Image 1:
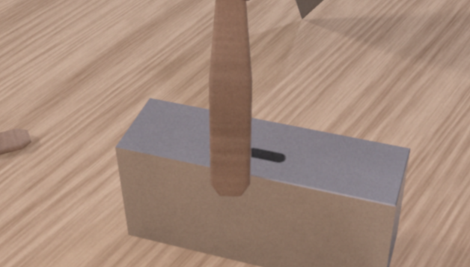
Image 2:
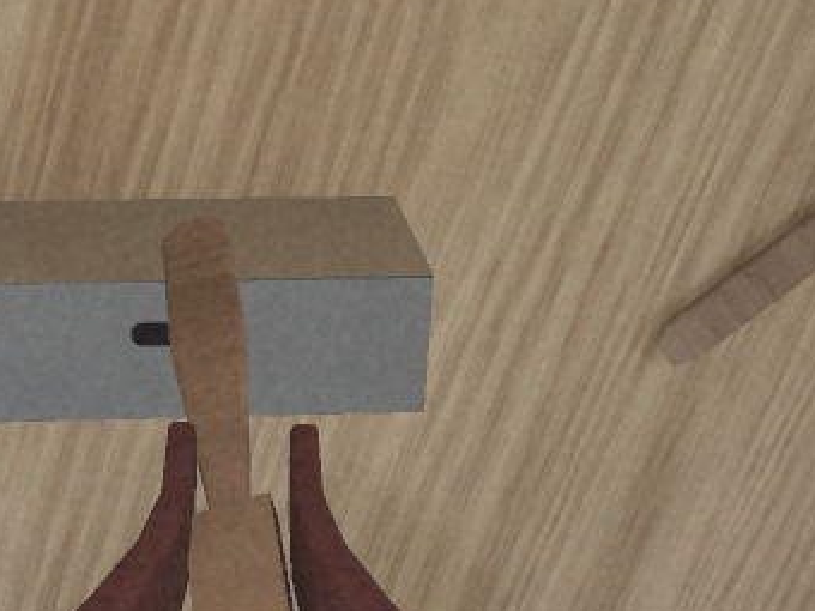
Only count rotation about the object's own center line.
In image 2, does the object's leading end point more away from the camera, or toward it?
Away
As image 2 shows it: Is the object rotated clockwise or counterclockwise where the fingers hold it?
Counterclockwise
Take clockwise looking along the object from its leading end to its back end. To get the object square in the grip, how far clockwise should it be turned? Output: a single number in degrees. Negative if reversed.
-17
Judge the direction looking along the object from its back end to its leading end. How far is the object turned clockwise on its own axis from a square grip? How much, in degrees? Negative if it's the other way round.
-17
